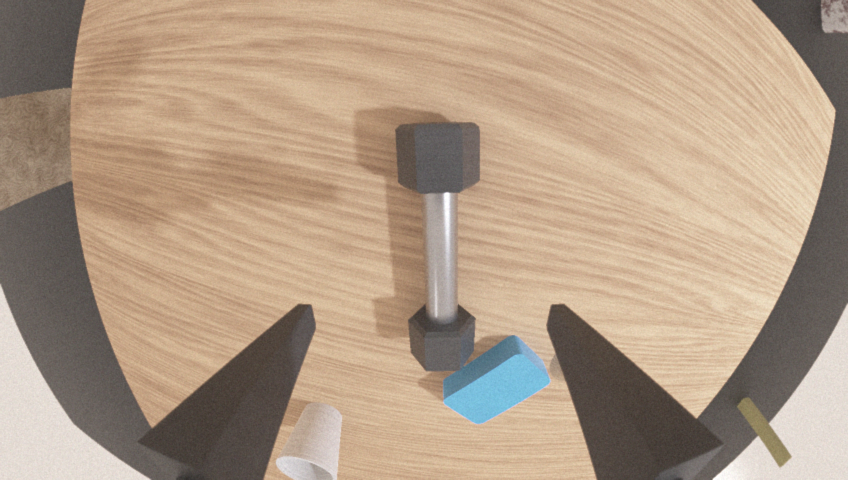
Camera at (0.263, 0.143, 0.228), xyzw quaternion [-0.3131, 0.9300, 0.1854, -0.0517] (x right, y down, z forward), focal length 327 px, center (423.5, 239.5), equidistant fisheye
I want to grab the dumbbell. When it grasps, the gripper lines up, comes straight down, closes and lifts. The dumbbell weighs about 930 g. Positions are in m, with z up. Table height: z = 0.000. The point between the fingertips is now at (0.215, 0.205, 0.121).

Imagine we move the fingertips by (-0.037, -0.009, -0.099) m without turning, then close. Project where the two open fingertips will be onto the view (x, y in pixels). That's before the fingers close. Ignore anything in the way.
(411, 251) and (547, 251)

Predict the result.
It's held firmly, and lifts cleanly.
